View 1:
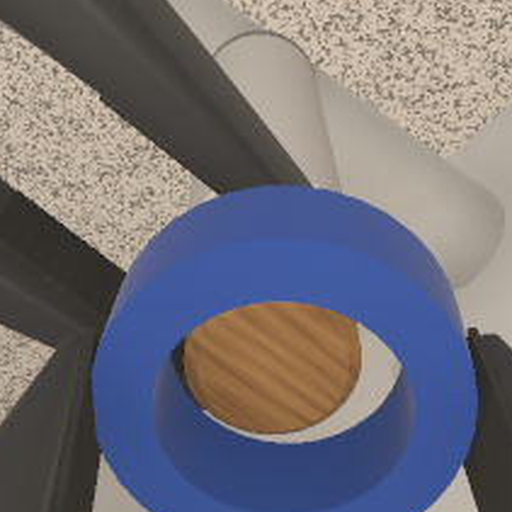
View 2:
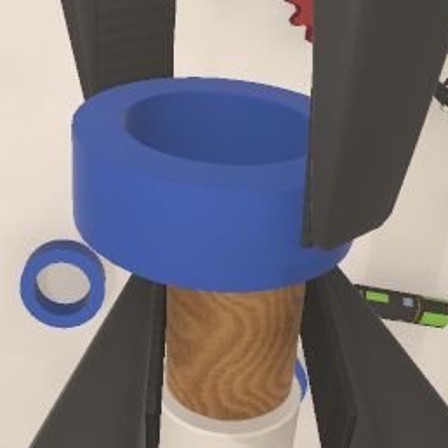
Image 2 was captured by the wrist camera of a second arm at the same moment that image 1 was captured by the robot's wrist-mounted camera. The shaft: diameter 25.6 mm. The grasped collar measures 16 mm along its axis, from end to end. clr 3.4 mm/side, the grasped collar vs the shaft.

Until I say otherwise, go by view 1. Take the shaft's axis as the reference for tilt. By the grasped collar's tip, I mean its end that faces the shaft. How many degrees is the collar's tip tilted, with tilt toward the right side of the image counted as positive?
4°

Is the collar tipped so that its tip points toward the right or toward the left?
Its tip points toward the right.

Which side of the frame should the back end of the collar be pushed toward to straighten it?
Right

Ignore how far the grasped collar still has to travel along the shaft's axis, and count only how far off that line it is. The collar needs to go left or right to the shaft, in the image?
Left

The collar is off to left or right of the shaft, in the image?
Right

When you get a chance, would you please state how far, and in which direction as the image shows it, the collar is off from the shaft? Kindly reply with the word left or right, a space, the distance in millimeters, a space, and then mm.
right 2.0 mm

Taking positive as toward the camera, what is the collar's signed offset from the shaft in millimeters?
+4.5 mm

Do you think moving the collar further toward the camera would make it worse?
Yes

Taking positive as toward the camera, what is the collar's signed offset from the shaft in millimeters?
+4.5 mm
